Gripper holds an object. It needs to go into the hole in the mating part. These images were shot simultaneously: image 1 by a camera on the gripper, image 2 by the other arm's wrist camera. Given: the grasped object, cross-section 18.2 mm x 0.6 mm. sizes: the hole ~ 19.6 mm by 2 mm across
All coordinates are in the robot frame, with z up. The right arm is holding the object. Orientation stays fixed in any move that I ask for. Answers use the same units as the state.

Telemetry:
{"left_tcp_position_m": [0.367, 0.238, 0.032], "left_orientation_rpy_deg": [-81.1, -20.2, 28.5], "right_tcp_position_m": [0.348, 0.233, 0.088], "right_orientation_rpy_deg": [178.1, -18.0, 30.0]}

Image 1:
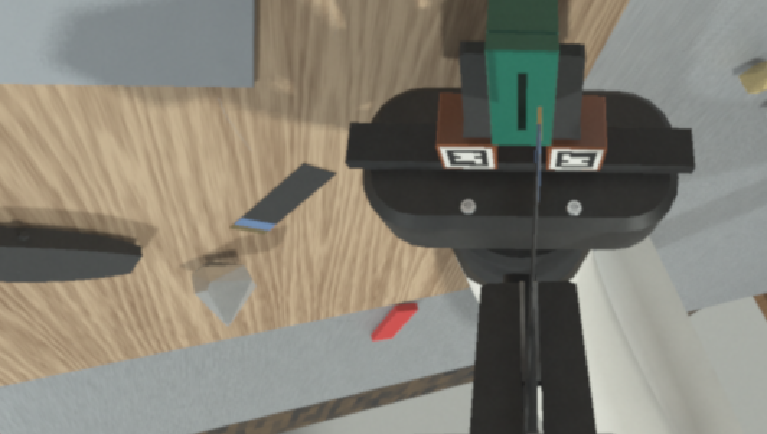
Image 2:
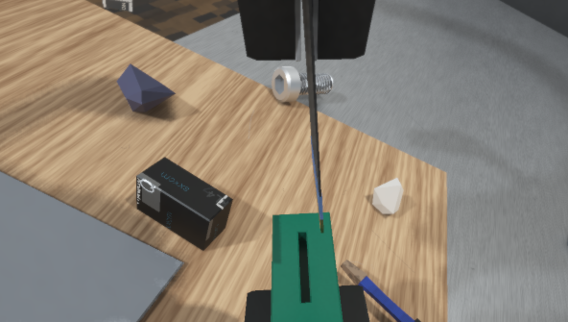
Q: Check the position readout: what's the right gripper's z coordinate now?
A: 0.088 m

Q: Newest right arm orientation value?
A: [178.1, -18.0, 30.0]
